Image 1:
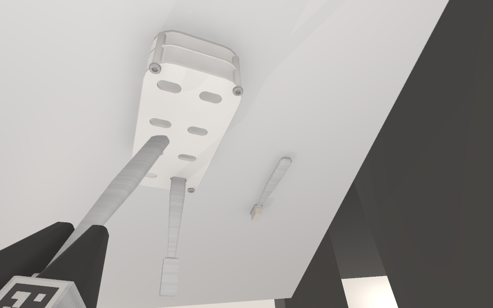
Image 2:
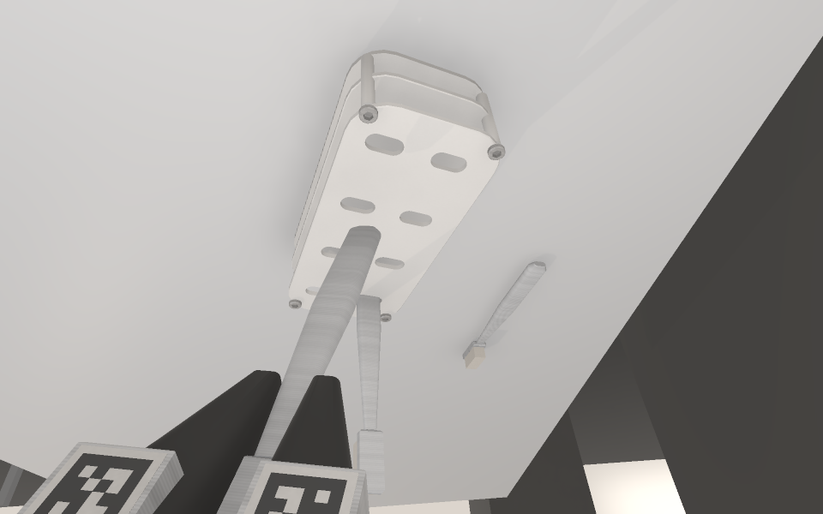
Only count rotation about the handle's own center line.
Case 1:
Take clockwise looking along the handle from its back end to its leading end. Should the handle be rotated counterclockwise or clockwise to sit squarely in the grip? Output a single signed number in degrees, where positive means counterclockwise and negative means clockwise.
0
